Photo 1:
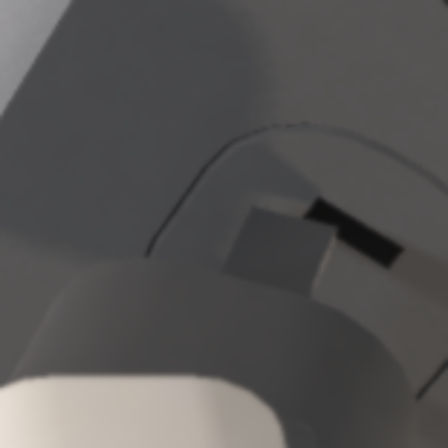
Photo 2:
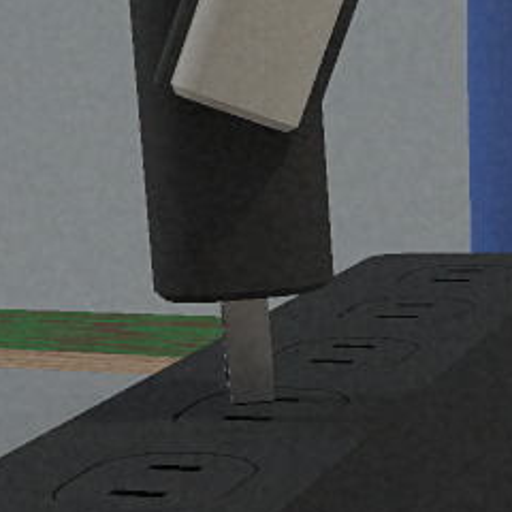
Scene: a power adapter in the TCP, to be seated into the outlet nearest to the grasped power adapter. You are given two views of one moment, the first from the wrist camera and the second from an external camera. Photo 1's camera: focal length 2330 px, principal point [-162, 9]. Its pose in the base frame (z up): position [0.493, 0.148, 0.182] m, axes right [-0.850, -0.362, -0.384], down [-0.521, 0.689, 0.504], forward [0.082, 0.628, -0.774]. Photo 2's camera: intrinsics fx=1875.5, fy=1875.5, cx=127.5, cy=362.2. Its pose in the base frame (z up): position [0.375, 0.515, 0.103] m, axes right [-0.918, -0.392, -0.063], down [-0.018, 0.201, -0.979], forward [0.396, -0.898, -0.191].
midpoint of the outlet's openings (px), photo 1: [311, 285]
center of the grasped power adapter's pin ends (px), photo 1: [285, 289]
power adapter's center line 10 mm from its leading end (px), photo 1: [249, 371]
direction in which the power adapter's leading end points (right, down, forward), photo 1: [0.40, -0.49, 0.77]
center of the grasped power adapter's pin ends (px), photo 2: [250, 394]
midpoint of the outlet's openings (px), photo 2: [262, 408]
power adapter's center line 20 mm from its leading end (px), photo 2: [240, 260]
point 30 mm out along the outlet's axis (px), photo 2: [251, 206]
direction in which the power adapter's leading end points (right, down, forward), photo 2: [0.09, 0.98, 0.18]
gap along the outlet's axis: 2.0 mm
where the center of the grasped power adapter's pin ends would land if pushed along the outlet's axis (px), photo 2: [251, 408]
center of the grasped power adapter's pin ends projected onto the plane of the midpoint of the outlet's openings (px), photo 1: [291, 273]
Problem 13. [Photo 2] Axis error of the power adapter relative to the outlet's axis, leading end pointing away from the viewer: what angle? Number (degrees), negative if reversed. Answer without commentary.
-1
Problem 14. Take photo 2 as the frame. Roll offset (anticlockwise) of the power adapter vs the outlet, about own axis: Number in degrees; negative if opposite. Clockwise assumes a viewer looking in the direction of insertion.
+23
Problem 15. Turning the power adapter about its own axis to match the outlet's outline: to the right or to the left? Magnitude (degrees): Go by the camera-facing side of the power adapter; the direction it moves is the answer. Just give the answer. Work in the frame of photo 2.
23 deg left
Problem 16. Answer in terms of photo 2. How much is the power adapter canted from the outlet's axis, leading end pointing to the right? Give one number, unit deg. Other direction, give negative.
+1
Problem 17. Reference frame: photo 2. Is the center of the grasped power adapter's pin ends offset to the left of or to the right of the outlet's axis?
left
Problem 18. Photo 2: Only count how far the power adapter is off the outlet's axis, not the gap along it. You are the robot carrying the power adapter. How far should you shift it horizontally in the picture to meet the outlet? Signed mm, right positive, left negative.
+1.6 mm
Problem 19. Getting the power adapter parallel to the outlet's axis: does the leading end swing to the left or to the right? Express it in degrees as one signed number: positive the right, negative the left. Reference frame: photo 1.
-1
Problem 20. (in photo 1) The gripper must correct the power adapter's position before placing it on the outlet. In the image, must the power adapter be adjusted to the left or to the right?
To the right
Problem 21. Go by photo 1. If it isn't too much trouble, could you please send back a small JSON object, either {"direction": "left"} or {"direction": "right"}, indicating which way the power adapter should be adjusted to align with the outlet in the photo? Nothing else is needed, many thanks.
{"direction": "right"}
